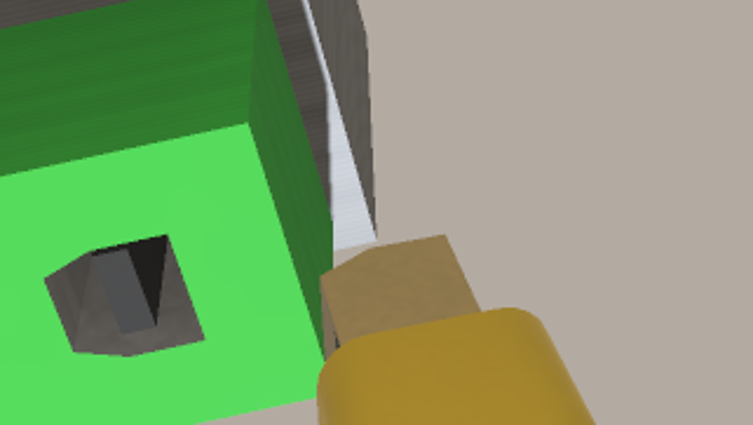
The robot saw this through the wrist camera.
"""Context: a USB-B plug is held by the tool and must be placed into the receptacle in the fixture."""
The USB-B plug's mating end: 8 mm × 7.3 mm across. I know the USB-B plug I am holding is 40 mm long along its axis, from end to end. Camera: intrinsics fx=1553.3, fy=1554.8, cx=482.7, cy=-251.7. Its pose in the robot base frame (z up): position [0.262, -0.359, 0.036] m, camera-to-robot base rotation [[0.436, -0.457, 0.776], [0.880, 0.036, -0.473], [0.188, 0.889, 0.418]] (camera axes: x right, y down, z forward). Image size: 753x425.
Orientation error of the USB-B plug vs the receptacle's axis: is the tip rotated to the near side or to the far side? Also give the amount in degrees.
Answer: Far side, 10 degrees
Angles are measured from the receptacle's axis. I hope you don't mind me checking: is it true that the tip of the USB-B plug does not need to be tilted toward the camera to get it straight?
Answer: No
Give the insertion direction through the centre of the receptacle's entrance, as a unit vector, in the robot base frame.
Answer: [0.85, -0.53, 0.00]
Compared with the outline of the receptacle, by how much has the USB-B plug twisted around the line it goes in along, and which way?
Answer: Clockwise, 11°.
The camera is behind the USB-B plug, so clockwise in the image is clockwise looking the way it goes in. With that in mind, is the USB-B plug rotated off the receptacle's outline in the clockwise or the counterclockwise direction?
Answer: It's rotated off in the clockwise direction.
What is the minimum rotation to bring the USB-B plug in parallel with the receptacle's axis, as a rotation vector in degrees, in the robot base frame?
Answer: [4, 6, 12]
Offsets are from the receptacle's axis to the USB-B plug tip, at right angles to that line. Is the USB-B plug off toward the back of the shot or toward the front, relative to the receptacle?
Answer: Toward the front
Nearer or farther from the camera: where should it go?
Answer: farther
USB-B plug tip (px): (384, 304)
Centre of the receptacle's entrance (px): (122, 302)
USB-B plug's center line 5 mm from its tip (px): (404, 358)
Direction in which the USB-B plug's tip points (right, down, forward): [-0.27, -0.24, 0.93]
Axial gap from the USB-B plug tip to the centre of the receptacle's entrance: 6 mm
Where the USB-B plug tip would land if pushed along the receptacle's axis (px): (381, 237)
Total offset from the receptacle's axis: 16 mm
